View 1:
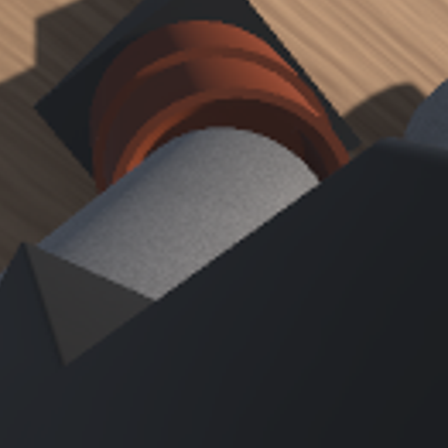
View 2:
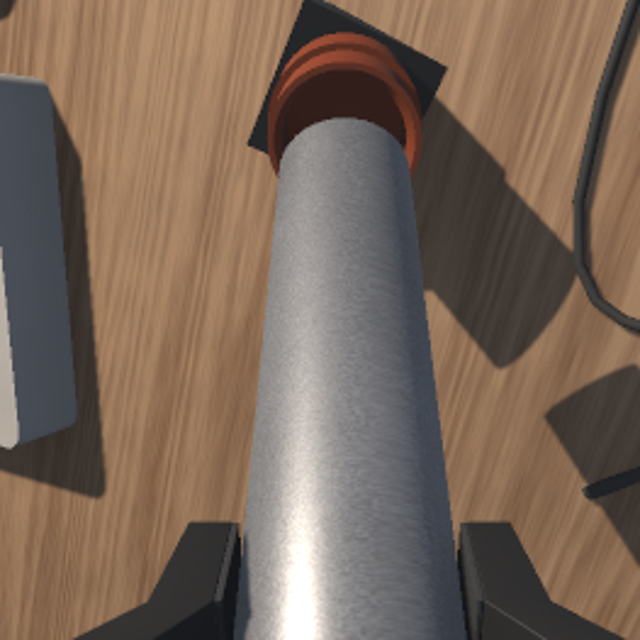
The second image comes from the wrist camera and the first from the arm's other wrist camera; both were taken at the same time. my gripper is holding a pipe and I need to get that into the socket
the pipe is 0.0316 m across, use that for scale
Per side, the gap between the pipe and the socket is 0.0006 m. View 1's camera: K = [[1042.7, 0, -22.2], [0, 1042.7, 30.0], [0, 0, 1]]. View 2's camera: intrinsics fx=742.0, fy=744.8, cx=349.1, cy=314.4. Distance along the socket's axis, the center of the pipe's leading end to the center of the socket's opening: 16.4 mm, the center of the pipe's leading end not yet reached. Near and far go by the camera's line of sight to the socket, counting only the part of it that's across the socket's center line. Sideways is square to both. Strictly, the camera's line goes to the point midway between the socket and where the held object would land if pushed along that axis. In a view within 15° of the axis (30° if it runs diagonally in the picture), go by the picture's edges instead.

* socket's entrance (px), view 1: x=233, y=206
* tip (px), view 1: x=225, y=233
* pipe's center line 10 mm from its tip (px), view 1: x=215, y=250
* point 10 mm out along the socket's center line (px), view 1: x=243, y=229
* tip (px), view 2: x=344, y=176
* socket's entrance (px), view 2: x=344, y=142
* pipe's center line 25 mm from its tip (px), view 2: x=345, y=241
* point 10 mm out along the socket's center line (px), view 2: x=344, y=152
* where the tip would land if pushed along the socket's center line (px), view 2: x=344, y=159
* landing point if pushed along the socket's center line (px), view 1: x=209, y=195

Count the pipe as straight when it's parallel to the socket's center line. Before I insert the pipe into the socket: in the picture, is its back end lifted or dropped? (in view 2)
Dropped

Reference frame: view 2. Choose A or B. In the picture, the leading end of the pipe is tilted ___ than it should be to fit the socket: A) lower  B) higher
B

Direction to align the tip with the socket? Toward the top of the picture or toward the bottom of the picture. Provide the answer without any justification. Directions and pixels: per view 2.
up

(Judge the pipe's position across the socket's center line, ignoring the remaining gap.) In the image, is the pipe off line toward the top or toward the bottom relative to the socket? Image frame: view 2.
Toward the bottom
